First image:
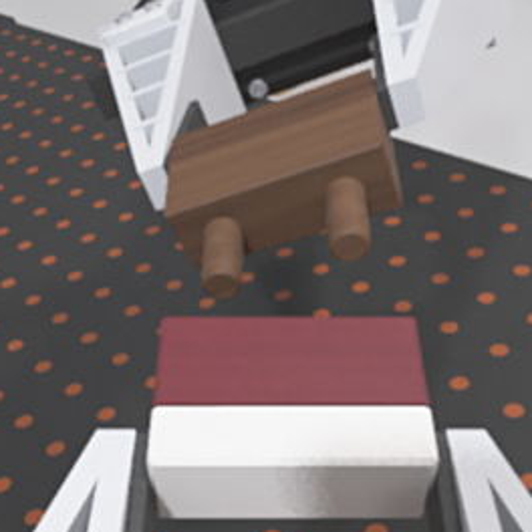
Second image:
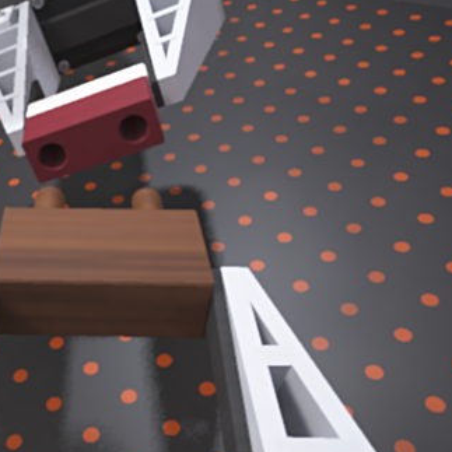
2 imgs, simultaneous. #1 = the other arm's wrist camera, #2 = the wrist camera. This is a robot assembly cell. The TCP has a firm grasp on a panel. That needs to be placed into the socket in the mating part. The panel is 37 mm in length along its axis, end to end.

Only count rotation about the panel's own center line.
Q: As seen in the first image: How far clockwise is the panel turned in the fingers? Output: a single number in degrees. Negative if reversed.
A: 0
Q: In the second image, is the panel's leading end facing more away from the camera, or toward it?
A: Away
